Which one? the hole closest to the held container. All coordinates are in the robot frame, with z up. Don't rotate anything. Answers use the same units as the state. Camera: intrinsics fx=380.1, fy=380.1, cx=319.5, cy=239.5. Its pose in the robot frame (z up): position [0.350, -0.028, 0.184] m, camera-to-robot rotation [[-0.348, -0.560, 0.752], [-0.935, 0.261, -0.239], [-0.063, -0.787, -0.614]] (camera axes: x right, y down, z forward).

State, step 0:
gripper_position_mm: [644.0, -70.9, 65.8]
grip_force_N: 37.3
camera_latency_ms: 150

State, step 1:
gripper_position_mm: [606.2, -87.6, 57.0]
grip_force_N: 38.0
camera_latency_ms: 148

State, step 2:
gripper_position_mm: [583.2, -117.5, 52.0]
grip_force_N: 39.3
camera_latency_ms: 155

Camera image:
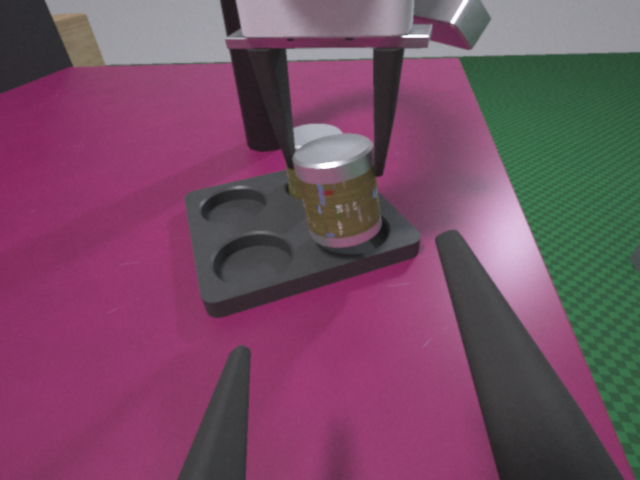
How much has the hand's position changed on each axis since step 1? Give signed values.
[-23.0, -29.9, -5.0]
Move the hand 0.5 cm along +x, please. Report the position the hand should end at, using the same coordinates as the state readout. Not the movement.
[588.2, -117.5, 52.0]
